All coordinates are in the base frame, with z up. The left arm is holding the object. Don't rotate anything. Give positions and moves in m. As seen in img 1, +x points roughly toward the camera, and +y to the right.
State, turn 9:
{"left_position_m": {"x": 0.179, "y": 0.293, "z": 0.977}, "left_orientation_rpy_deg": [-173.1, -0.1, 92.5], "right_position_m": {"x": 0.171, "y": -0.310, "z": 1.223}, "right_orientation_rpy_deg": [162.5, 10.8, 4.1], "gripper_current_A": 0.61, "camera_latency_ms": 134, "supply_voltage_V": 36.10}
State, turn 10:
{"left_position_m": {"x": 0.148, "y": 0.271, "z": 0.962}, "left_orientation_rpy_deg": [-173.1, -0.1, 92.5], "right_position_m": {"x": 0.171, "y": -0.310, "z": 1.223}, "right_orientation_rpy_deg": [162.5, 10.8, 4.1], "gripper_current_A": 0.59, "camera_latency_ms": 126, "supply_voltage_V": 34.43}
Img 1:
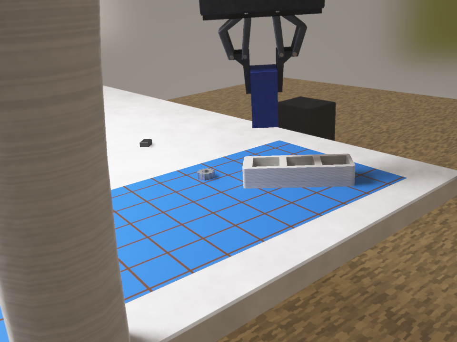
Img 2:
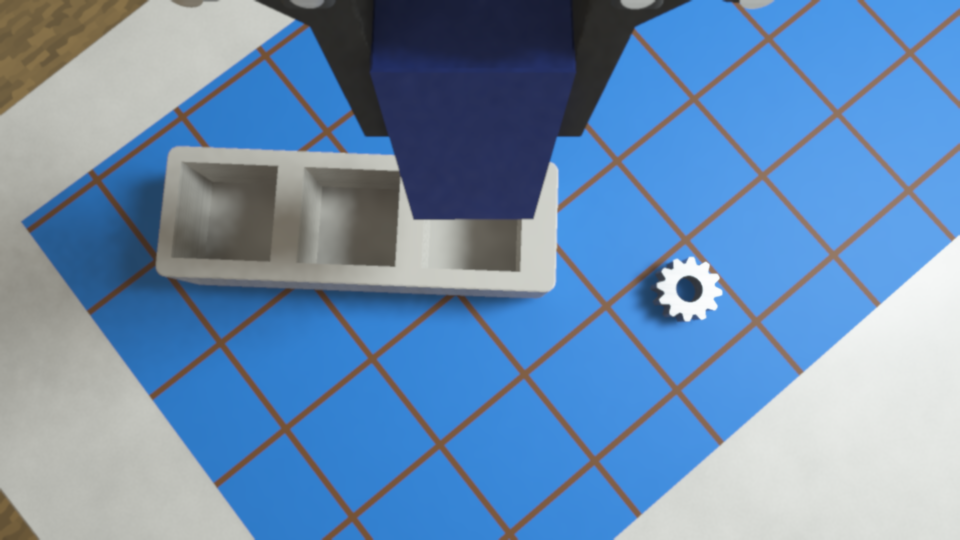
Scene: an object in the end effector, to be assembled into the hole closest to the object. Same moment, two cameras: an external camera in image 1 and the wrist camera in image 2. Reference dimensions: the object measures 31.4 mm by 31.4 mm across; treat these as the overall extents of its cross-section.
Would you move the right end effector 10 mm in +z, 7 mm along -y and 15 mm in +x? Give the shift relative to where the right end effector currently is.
{"x": 0.015, "y": -0.007, "z": 0.010}
